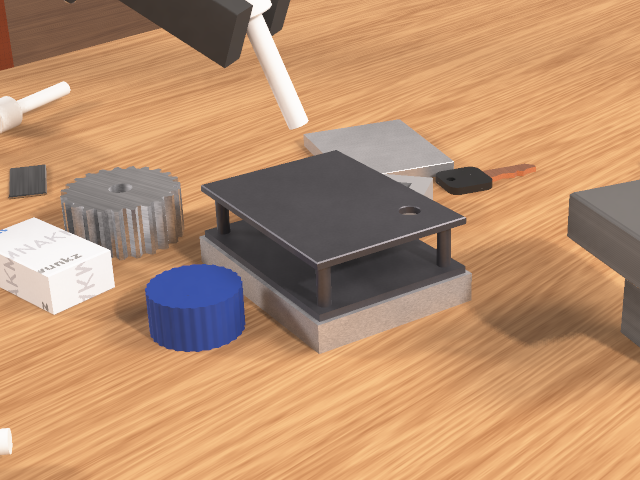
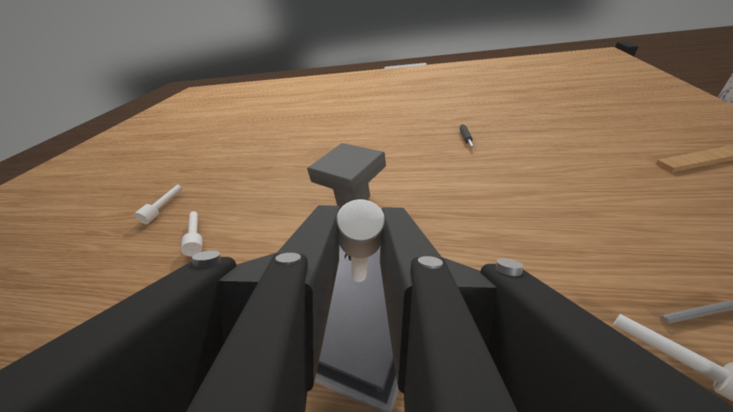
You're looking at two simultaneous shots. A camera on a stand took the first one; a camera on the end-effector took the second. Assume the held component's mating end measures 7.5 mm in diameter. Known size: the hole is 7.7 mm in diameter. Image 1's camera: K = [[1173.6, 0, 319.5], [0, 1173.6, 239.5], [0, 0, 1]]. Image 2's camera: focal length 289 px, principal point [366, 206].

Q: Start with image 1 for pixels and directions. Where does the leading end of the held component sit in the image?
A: [298, 124]
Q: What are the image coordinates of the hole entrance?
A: [409, 210]
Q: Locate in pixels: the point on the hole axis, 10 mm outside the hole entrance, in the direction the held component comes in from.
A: [409, 184]
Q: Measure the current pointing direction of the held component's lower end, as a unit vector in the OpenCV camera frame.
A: [0.39, 0.86, 0.34]
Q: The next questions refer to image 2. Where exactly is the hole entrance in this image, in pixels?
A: [350, 255]
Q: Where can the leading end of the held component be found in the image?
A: [359, 274]
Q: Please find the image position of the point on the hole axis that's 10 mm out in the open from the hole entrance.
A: [347, 245]
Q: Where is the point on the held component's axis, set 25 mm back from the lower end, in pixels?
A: [359, 255]
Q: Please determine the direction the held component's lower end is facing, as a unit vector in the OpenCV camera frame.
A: [-0.03, 0.53, 0.85]
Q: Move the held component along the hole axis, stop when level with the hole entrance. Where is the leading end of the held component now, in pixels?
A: [366, 306]
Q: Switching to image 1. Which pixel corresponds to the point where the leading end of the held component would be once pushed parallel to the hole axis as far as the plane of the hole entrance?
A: [302, 199]
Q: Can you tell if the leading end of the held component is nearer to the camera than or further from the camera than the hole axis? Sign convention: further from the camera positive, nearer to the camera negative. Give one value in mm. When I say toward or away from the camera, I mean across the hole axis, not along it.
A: 12.3
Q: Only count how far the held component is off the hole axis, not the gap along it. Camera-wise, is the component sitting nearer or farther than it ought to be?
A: farther
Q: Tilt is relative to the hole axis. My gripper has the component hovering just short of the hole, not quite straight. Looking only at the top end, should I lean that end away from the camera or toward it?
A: Toward the camera.
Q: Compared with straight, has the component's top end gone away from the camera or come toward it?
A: Away
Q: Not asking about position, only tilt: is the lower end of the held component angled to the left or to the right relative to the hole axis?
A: Right
